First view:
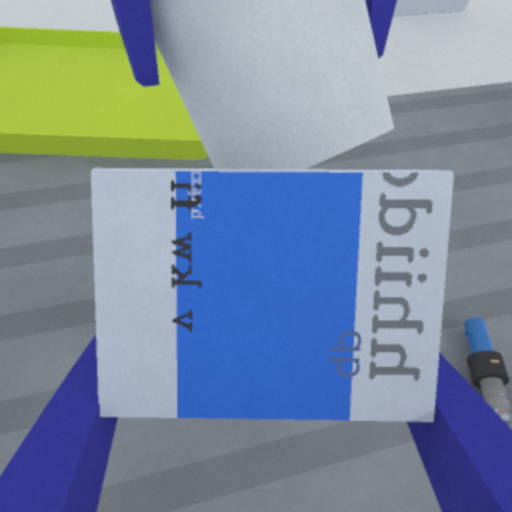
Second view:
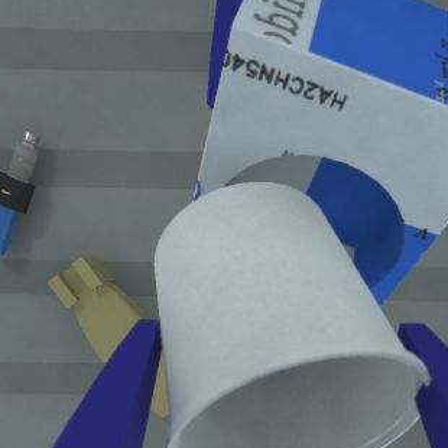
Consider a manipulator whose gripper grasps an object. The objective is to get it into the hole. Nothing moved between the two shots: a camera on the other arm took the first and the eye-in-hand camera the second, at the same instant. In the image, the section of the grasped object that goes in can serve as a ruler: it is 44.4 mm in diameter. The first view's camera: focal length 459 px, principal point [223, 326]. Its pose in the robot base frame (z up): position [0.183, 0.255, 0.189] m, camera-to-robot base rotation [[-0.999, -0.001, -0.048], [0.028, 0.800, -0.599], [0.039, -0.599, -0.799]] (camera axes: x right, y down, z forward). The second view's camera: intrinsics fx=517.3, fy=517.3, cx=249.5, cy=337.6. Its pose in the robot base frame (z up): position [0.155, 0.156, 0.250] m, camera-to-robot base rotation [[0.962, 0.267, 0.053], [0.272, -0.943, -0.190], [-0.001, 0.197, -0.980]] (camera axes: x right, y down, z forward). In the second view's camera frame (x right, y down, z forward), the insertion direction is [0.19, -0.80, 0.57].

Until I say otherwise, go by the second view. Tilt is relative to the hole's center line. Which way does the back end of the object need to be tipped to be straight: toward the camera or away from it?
The back end needs to be tipped away from the camera.
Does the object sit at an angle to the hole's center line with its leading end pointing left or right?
left
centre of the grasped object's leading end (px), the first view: [307, 165]
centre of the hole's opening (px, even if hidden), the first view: [254, 200]
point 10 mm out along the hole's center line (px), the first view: [255, 159]
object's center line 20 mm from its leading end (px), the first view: [279, 87]
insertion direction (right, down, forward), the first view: [-0.01, 0.99, 0.15]
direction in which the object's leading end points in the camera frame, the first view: [0.39, 0.88, 0.26]
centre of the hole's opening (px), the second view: [304, 239]
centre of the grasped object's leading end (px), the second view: [243, 257]
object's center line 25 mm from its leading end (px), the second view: [268, 334]
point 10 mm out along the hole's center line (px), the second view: [299, 267]
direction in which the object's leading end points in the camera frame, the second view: [-0.23, -0.78, 0.58]
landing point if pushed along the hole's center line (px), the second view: [250, 231]
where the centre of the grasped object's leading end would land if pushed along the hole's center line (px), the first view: [305, 202]
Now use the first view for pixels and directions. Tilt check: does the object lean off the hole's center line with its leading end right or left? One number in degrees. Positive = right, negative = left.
22
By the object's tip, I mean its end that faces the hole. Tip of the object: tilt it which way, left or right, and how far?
22° to the left
